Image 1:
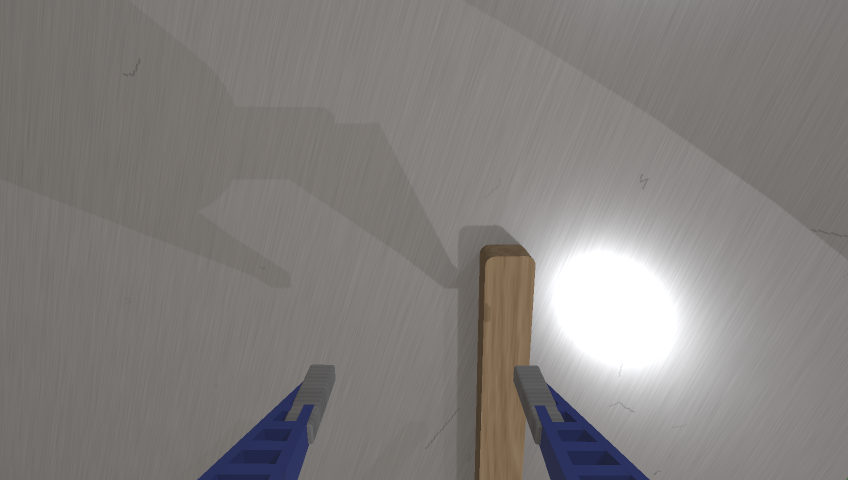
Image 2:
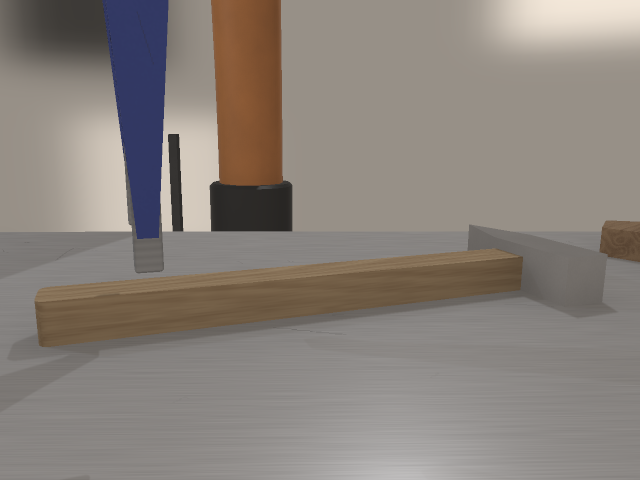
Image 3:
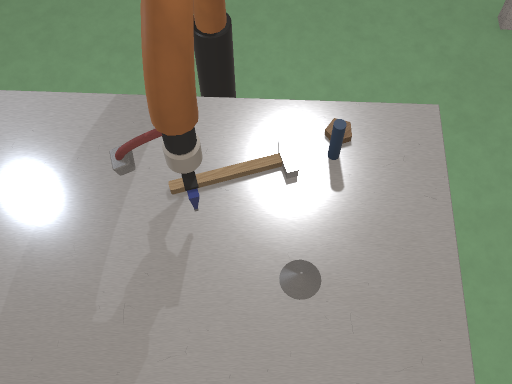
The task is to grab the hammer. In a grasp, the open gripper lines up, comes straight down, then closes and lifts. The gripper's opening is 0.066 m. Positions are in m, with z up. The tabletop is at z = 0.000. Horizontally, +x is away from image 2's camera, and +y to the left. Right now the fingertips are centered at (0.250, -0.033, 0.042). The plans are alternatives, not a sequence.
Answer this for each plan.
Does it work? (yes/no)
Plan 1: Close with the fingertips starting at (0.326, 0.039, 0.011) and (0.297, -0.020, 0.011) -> no
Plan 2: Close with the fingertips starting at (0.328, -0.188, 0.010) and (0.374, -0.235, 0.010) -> yes
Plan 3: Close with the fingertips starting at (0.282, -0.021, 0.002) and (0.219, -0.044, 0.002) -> no
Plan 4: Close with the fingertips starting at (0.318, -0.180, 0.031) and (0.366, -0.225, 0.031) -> no
